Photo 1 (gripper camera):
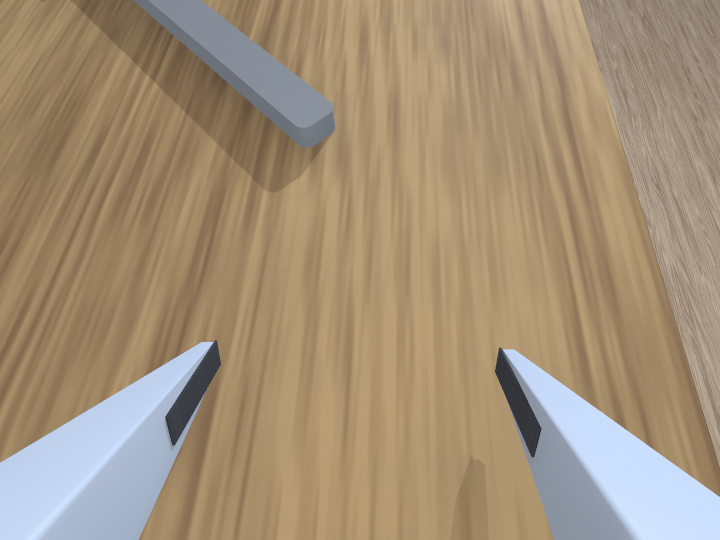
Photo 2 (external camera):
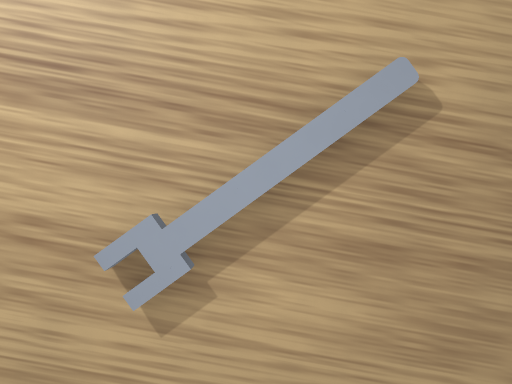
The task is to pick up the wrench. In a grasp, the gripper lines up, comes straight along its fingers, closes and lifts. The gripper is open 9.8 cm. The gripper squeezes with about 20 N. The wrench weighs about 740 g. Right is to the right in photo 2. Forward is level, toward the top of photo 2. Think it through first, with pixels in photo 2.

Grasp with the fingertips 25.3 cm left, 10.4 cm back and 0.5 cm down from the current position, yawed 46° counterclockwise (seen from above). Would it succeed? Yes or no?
Open fingertips: [189, 148] and [269, 252]
Their height above the table: 1.0 cm
Way in: clear.
The fingers overlap it by 1.2 cm from their tips.
Width at the pads: 2.2 cm
Once gripped, the pads press on it head-on.
Weight: about 740 g
Center of mass: [249, 185]
The pads can hold that.
Answer: Yes
